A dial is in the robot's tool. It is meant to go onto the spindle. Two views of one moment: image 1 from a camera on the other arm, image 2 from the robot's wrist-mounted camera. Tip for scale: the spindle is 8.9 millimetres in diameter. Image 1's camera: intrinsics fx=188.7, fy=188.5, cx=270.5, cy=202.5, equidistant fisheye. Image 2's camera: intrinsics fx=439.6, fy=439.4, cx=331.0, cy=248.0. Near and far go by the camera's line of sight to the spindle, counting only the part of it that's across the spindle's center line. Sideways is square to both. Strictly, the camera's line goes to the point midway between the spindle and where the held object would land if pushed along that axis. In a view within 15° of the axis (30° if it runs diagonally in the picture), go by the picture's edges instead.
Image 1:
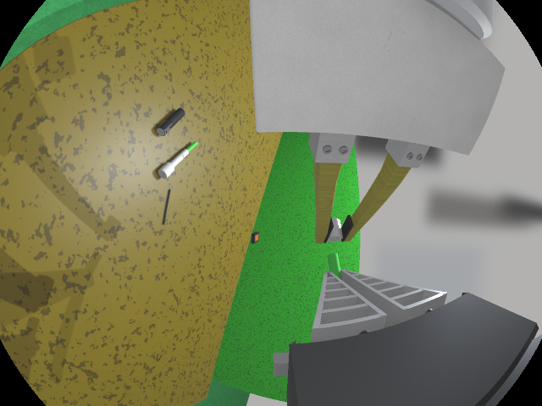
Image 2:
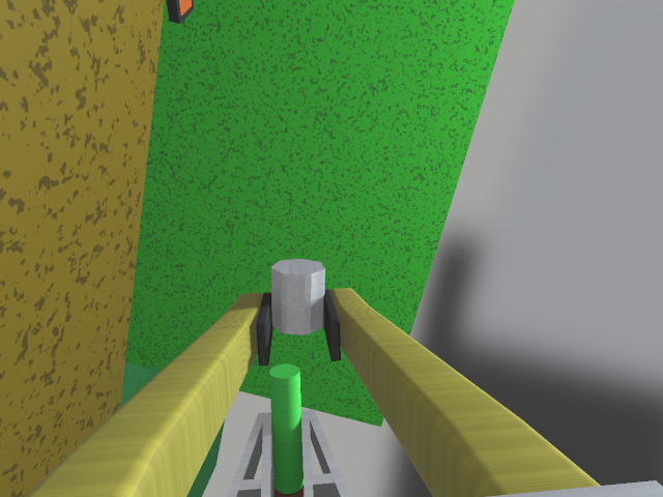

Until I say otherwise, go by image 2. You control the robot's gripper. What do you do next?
Swing the dial's back end 2° left and 4° to the far side, pivoting on its leading end. Move the dial 4.2 mm left and 0.8 mm to the far side. Then guide it straight on.
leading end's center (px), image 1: x=334, y=239
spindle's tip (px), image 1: x=332, y=255
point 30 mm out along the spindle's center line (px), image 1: x=326, y=224
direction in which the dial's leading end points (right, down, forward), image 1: [-0.03, 0.82, -0.57]
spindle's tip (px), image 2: x=284, y=370
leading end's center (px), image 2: x=297, y=324
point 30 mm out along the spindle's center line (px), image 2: x=280, y=271
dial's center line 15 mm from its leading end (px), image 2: x=298, y=274
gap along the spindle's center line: 14.5 mm
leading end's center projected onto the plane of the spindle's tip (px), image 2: x=299, y=371
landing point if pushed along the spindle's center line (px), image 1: x=337, y=254
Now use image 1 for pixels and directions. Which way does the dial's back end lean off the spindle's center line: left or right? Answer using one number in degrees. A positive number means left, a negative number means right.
-3
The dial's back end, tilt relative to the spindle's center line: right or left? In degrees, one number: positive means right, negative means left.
3
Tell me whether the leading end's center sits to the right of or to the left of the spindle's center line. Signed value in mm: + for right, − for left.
4.3
